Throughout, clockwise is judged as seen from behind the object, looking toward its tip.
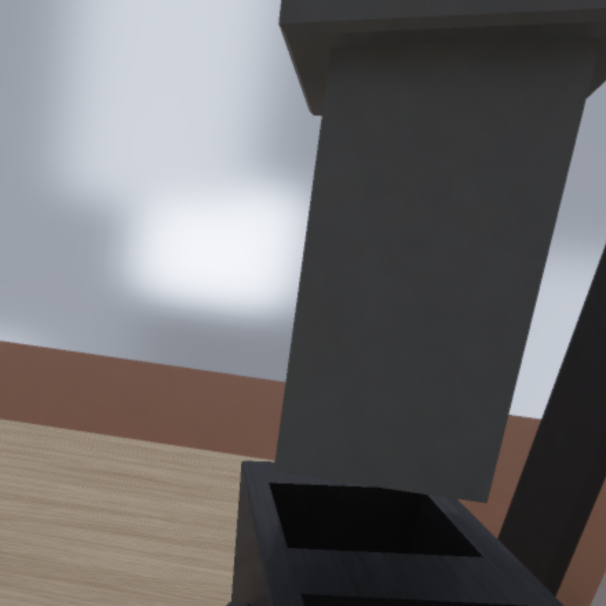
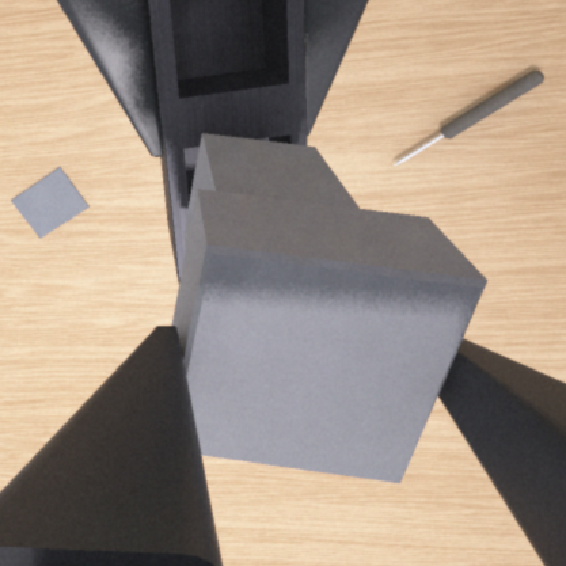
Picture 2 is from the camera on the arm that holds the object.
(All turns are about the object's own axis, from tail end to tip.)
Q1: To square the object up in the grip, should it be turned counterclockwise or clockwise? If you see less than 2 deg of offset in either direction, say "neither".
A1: counterclockwise
